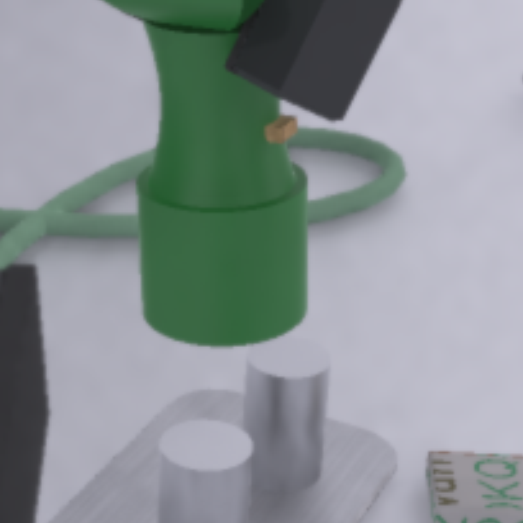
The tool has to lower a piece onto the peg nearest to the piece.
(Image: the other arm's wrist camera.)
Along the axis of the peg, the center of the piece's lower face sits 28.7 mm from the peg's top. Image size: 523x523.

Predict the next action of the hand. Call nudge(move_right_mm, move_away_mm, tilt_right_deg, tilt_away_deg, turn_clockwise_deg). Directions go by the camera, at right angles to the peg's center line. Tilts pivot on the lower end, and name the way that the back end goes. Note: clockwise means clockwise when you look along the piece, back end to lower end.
nudge(-2.1, 2.3, 4, -2, 0)
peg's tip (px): (206, 444)
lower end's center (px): (224, 309)
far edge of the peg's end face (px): (207, 419)
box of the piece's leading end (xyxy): [142, 274, 307, 347]
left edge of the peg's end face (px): (159, 442)
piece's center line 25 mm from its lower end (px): (221, 171)
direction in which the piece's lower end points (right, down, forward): [0.02, 0.90, 0.44]
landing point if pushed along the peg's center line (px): (217, 452)
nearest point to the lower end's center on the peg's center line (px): (212, 302)
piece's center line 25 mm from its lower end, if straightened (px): (231, 173)
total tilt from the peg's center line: 4.0°
